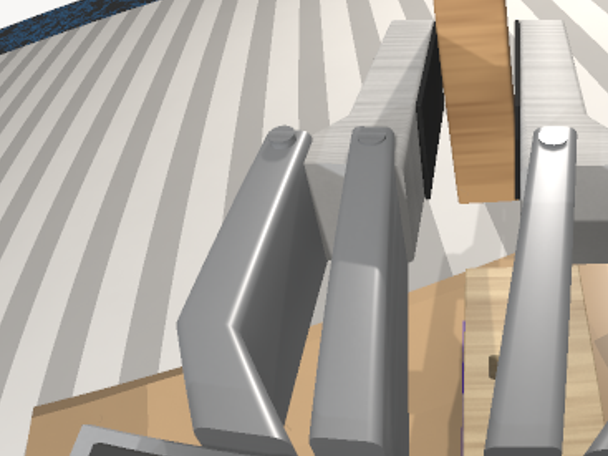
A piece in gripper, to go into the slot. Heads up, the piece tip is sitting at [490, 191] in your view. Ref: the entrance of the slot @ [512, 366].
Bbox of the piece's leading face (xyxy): [457, 179, 521, 204]
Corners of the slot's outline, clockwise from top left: [488, 355], [536, 353], [538, 377], [488, 379]
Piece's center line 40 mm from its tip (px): [473, 29]
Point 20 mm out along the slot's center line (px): [512, 324]
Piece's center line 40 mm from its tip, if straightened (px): [487, 35]
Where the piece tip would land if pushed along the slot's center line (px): [496, 392]

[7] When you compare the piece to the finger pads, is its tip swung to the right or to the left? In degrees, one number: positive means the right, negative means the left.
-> 4

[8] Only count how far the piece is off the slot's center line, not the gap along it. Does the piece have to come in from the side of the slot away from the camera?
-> No

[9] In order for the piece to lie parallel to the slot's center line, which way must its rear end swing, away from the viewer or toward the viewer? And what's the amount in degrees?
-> Toward, 6°

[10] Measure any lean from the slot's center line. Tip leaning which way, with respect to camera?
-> Toward the camera.

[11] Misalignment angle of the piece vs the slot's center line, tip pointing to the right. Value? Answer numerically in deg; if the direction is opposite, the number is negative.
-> 4
